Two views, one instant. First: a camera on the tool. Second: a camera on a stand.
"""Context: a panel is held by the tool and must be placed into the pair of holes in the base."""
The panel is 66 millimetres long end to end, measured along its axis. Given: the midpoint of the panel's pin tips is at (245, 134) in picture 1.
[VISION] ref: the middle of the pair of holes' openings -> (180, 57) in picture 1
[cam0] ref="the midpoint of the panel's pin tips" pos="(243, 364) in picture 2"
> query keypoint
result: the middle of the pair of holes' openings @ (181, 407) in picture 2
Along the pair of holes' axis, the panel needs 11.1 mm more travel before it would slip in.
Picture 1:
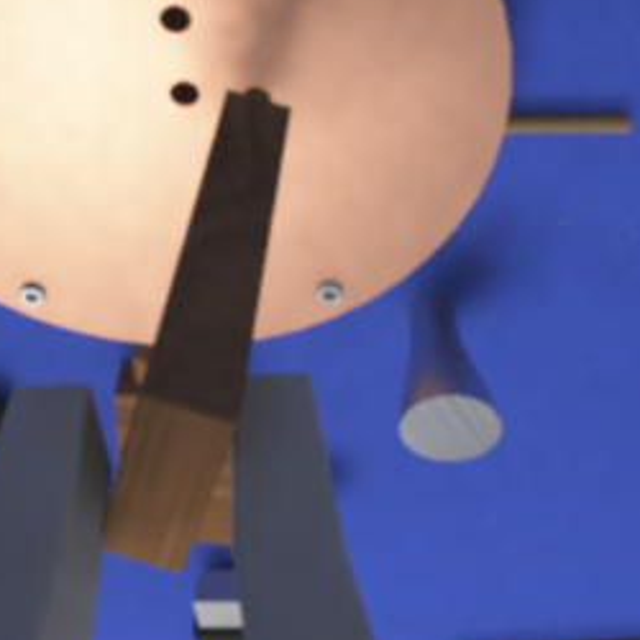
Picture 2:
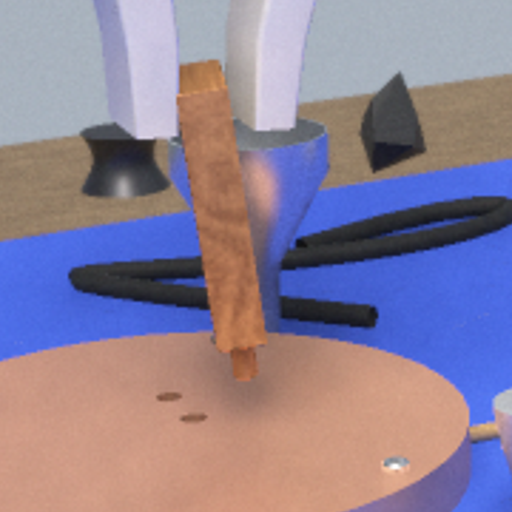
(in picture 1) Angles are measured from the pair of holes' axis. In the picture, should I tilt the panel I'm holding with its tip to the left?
Yes

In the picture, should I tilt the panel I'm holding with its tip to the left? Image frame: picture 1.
Yes

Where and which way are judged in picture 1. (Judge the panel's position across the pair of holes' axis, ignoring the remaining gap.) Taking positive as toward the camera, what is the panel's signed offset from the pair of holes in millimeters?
-6.9 mm

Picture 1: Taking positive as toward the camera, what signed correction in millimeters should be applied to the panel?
+6.9 mm
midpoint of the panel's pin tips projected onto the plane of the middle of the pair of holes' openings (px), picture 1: (248, 98)

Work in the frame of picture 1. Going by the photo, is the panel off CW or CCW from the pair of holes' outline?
It's off 18° CW.

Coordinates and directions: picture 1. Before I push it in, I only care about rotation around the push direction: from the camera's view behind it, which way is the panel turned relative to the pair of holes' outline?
Clockwise

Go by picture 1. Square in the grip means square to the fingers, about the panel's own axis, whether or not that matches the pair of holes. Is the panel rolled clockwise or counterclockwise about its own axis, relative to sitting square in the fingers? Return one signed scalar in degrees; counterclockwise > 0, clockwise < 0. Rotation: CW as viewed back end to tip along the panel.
-18
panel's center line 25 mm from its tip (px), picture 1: (222, 232)

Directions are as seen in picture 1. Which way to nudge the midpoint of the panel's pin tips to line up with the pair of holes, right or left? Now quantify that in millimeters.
left, 14.1 mm
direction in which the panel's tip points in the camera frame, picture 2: [0.12, 0.92, 0.38]
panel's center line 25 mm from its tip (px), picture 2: (227, 259)
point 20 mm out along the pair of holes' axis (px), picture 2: (175, 324)
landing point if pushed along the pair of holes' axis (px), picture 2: (246, 410)

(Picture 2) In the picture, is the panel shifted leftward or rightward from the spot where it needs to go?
It's shifted rightward.

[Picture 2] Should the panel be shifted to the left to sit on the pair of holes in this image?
Yes
